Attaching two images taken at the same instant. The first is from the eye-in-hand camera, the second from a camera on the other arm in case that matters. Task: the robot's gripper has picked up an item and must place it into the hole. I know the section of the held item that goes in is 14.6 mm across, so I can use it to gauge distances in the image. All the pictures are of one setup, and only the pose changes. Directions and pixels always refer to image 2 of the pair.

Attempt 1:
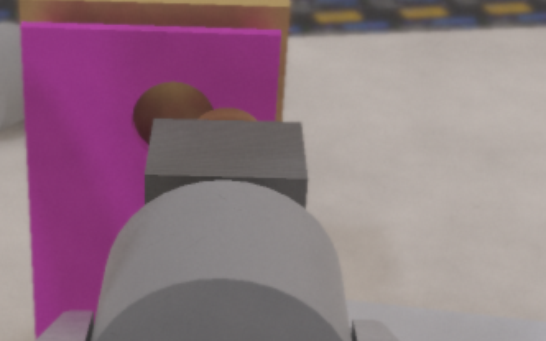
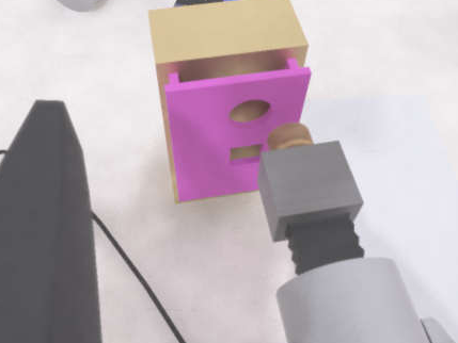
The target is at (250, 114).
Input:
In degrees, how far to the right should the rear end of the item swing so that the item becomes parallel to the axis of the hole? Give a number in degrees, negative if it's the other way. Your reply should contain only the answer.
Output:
0.0

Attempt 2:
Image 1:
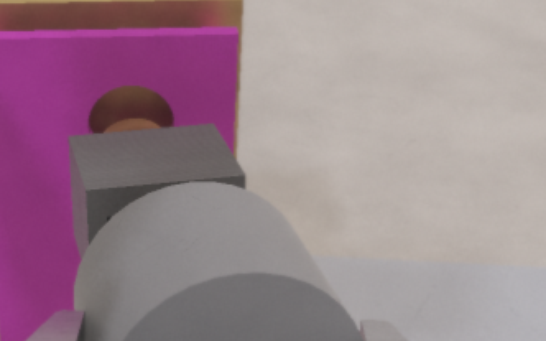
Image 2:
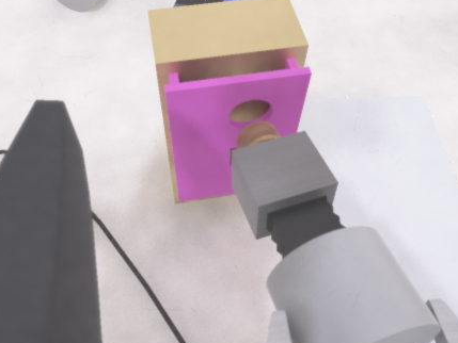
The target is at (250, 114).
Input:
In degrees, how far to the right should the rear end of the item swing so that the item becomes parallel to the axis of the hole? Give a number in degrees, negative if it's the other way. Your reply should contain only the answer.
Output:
-9.9
